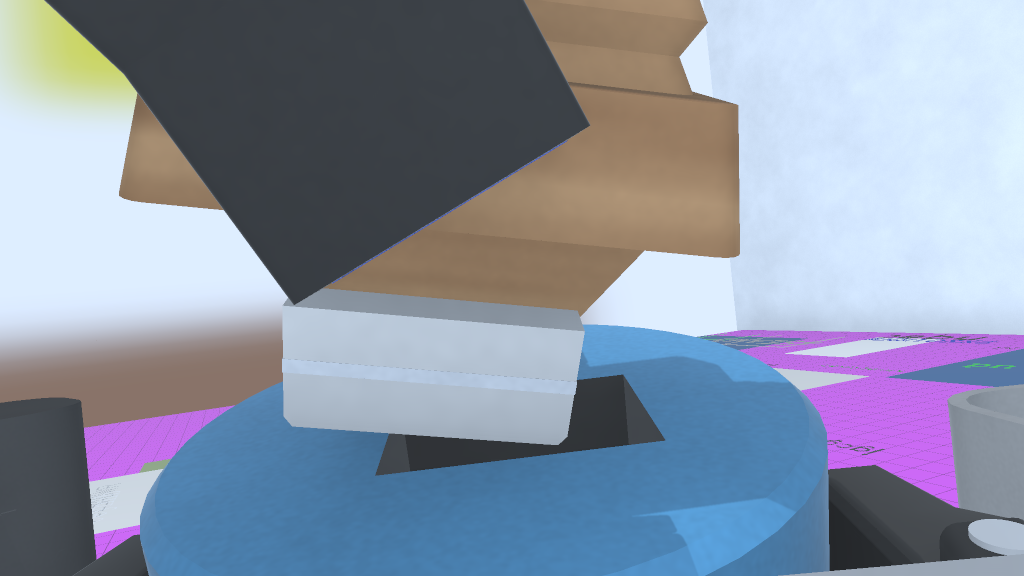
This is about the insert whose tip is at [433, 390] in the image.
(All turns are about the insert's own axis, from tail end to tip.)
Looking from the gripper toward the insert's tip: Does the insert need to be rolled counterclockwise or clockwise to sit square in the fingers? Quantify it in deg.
1.9 degrees clockwise
